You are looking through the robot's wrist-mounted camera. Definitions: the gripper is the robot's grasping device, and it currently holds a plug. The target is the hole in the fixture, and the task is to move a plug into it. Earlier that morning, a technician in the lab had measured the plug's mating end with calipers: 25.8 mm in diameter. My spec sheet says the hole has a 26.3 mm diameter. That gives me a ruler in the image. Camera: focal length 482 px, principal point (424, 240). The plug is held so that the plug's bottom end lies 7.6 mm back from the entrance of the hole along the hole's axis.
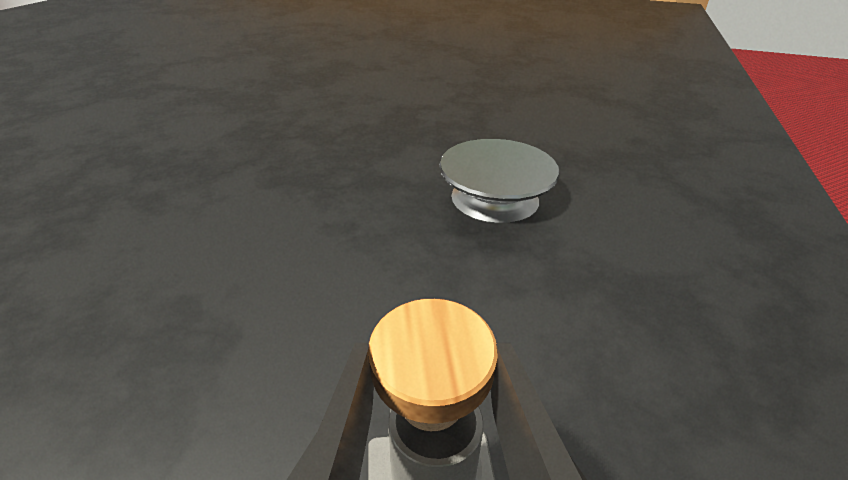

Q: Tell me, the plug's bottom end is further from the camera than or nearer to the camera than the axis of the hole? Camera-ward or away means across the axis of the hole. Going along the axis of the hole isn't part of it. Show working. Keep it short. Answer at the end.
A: Bottom at (431, 400), hole at (435, 419)
Gap along the axis ≈ 7.6 mm
Pushed straight in, it lands at (431, 414)
Its miss has a component of 5.6 px further from the camera
Scale that way ≈ 2.74 px/mm
Offset = 5.6 / 2.74 = 2.0 mm
Answer: further
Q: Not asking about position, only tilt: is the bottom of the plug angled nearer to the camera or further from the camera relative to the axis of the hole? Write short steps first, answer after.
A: If it were straight, the plug would be seen about 35° from end-on
It's seen about 30° from end-on
Its tail end leans 35 - 30 = 5° nearer to the camera, so its bottom points further from the camera
Answer: further
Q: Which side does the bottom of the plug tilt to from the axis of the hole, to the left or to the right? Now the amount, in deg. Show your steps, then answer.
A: Bottom at (431, 400)
20 mm back along its center line: (432, 363)
If it were straight, that would be at (433, 359)
The difference has a component of 0.7 px to the left
At about 3.41 px/mm, that's 0.7 / 3.41 = 0.2 mm
Its tail end leans asin(0.2 / 20) = 1° that way, so its bottom points to the right
Answer: 1 deg right
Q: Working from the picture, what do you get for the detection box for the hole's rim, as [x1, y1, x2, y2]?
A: [395, 385, 476, 458]
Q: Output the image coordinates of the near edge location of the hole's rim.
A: (434, 458)
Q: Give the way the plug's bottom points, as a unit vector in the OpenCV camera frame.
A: [0.00, 0.75, 0.66]
